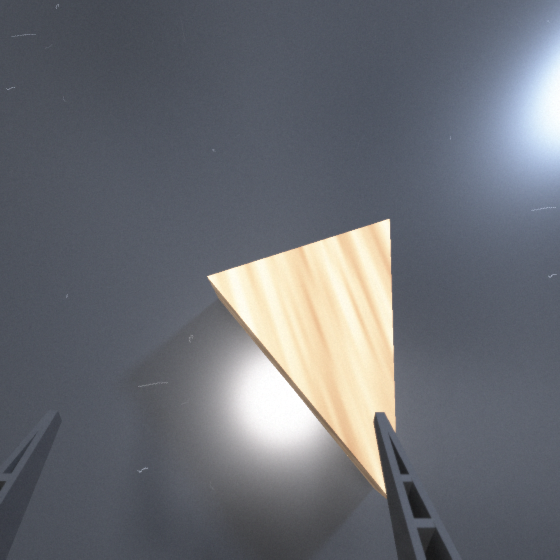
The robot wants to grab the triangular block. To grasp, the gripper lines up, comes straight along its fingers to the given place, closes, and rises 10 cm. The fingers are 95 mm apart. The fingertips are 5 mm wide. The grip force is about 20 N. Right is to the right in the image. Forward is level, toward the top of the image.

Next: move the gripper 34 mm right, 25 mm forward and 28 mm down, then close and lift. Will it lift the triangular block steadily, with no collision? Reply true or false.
true

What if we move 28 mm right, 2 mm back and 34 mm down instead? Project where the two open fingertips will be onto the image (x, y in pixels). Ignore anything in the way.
(177, 418) and (428, 419)

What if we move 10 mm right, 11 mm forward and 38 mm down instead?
(136, 384) and (377, 385)

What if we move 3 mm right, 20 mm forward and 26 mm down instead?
(107, 357) and (362, 359)

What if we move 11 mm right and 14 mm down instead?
(114, 414) and (399, 415)
